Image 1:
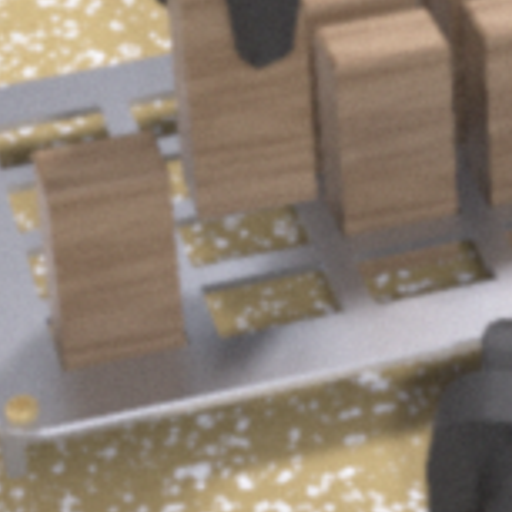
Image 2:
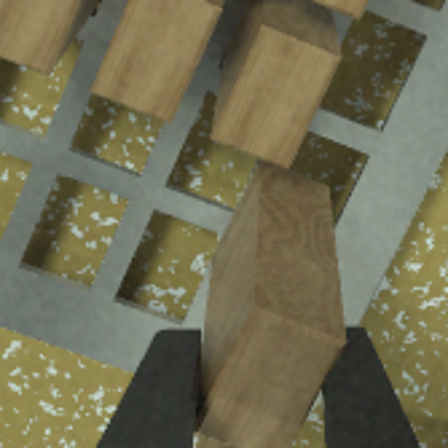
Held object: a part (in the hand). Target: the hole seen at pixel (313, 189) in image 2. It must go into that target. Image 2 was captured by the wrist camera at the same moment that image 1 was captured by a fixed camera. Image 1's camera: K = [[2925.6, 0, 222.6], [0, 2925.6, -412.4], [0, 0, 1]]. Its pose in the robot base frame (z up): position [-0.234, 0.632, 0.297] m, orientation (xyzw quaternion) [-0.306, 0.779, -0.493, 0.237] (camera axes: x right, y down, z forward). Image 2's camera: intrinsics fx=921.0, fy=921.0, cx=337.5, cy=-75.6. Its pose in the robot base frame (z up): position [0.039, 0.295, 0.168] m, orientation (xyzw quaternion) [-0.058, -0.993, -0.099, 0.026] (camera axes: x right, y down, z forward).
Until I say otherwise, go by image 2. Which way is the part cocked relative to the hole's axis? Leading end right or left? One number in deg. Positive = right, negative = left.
0
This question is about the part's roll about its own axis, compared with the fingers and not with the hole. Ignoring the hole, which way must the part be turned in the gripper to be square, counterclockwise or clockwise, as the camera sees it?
It must be turned counterclockwise in the gripper.
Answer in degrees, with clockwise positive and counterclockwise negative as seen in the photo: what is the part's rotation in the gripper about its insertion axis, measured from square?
+24°
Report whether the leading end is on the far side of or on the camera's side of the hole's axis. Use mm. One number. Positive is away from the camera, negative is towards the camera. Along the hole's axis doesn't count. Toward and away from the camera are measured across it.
-2.9
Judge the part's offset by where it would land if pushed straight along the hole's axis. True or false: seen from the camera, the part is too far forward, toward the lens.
True
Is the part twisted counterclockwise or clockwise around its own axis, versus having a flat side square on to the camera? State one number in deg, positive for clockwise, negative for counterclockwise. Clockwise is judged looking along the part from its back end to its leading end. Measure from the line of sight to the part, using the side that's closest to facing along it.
24
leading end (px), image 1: x=249, y=190
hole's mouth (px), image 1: x=272, y=298
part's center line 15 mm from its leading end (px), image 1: x=242, y=110
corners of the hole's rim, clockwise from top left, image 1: x=199, y=285, x=322, y=260, x=346, y=311, x=220, y=338
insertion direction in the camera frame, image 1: [0.07, 0.91, 0.40]
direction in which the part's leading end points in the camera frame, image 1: [0.07, 0.91, 0.40]
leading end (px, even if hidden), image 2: x=270, y=218
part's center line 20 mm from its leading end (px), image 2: x=269, y=287
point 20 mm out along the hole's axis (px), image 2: x=318, y=247
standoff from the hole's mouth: 15.2 mm
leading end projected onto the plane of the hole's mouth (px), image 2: x=271, y=176
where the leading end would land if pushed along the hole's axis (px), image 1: x=255, y=269
